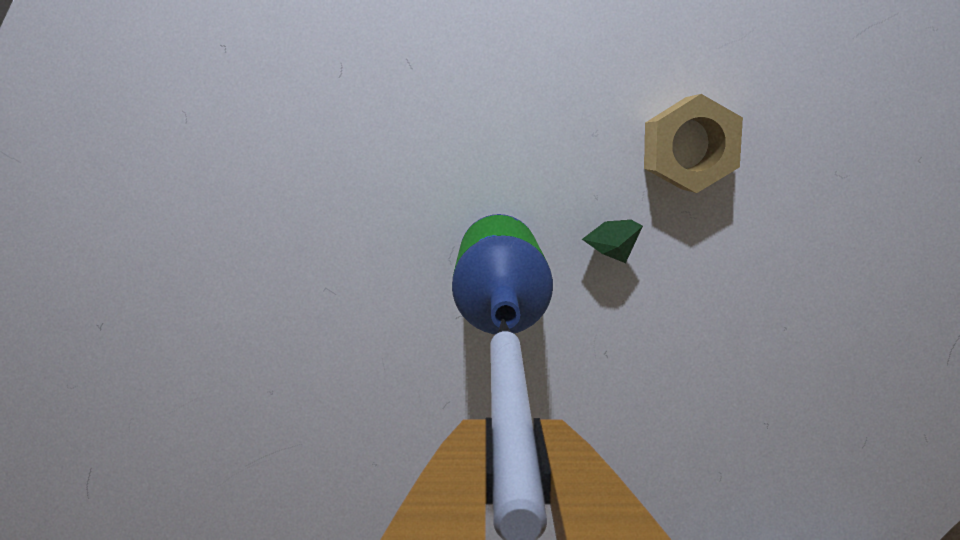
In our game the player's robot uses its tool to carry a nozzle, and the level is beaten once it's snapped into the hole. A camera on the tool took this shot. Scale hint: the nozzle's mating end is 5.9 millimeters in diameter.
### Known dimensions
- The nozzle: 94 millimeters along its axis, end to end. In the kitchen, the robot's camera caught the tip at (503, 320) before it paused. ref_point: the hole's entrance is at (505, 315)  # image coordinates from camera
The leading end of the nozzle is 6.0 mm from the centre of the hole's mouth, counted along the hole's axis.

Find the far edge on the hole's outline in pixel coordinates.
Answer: (506, 325)

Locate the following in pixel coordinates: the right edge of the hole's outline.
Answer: (516, 314)

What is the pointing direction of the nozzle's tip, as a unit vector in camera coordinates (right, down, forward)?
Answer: [0.01, -0.25, 0.97]

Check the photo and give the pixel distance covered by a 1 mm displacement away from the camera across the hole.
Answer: 2.9

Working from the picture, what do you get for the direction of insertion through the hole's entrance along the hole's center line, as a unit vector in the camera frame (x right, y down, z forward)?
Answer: [0.01, -0.22, 0.97]

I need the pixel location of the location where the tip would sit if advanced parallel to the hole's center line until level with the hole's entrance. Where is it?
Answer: (502, 315)

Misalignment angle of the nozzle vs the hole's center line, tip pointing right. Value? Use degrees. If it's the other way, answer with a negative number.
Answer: 0

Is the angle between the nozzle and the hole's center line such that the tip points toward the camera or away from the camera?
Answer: Toward
